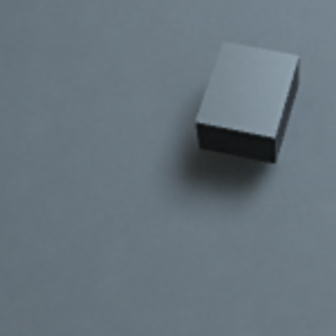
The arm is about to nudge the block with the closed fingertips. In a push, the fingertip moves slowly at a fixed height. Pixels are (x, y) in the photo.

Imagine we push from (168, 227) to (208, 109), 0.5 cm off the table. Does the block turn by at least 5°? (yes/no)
yes
